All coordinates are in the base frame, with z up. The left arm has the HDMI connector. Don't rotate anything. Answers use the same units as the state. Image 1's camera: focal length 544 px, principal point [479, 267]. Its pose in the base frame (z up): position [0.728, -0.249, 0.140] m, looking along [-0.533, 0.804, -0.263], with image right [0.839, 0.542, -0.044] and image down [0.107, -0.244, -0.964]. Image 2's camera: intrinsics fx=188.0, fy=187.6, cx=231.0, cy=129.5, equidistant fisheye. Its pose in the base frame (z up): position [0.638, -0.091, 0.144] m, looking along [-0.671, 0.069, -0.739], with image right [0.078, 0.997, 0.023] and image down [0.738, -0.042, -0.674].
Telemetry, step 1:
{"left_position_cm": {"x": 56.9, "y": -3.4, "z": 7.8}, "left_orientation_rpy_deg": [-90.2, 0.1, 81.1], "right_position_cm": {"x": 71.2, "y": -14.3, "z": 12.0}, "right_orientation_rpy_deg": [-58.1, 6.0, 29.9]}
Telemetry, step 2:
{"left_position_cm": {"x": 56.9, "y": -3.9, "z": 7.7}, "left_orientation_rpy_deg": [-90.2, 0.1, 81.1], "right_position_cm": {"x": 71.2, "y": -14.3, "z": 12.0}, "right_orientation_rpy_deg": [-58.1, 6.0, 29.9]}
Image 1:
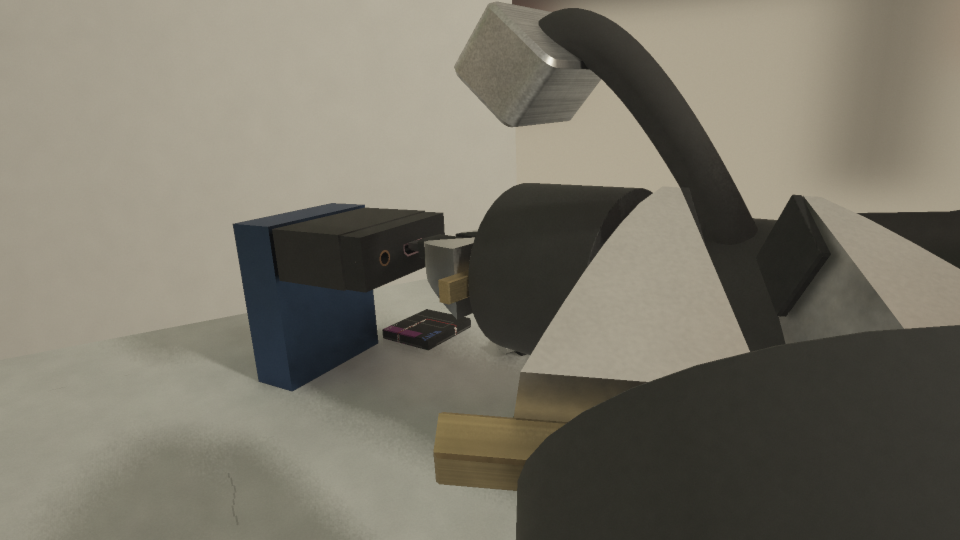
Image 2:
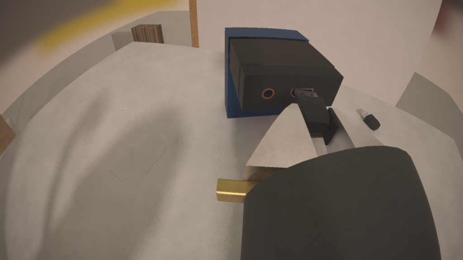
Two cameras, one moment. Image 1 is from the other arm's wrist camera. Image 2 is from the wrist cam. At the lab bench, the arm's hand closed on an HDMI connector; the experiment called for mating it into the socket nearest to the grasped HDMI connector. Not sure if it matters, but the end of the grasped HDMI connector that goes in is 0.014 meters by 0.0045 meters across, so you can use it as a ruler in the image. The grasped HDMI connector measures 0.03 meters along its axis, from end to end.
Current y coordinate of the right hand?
-14.3

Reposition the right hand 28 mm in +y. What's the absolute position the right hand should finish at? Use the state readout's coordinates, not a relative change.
{"x": 71.2, "y": -11.5, "z": 12.0}

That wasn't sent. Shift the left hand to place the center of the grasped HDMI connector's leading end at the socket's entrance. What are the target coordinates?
{"x": 56.6, "y": -3.9, "z": 7.5}
